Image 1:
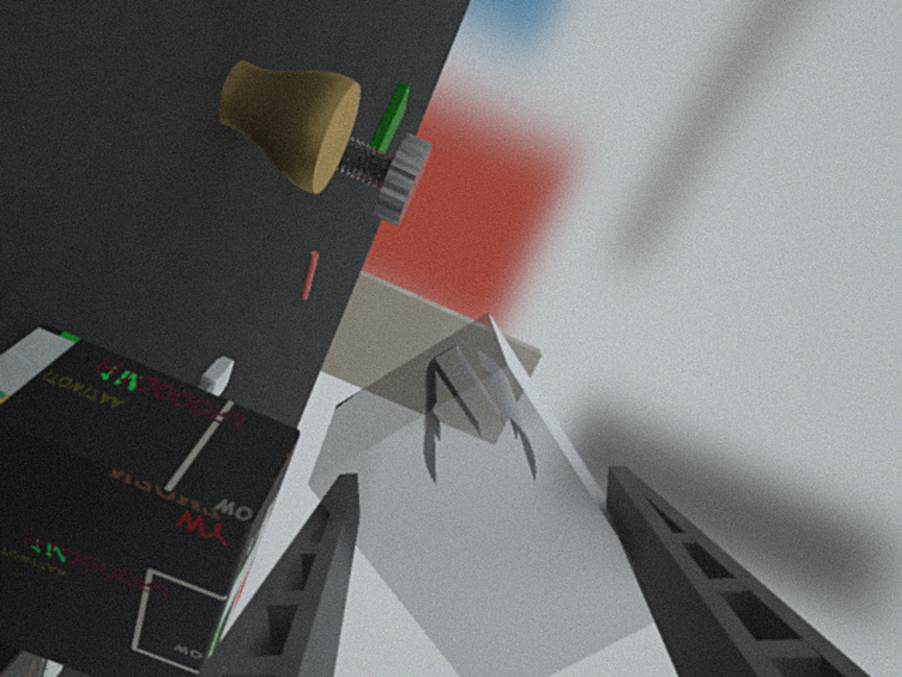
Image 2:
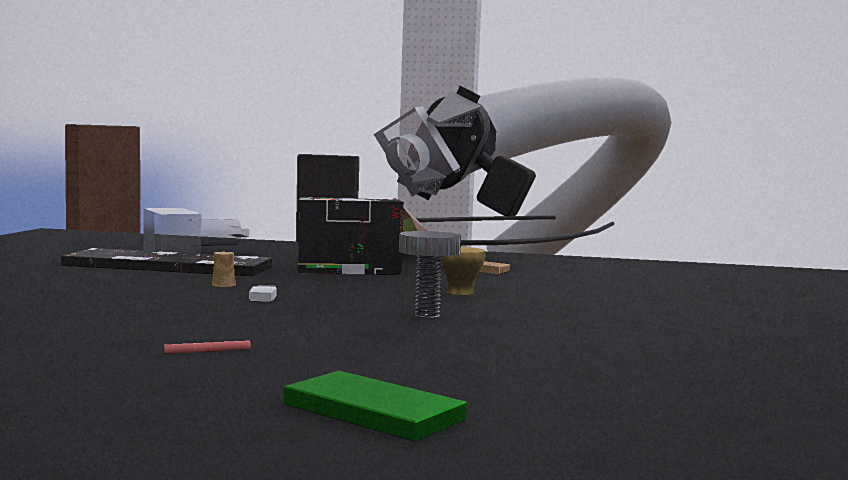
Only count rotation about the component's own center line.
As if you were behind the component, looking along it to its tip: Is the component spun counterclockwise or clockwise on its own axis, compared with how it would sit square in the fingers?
counterclockwise
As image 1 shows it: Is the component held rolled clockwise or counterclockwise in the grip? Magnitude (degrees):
counterclockwise, 31°
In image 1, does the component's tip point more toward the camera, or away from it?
away
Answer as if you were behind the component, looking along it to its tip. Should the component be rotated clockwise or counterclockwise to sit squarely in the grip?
clockwise
